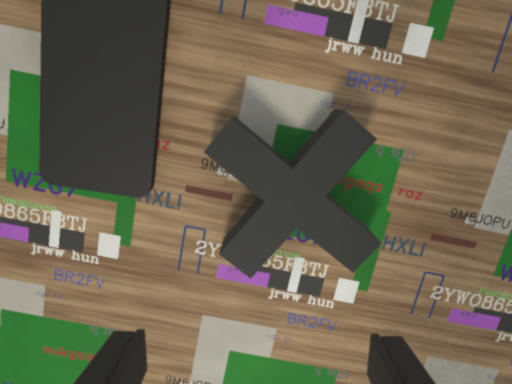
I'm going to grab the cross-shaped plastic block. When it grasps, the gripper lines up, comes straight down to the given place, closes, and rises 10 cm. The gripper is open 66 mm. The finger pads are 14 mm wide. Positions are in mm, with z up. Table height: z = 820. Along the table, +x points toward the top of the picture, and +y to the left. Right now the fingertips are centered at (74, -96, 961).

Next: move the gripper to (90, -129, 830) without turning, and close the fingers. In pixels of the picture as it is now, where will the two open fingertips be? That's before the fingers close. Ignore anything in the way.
(258, 193) and (363, 194)

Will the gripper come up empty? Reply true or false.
true
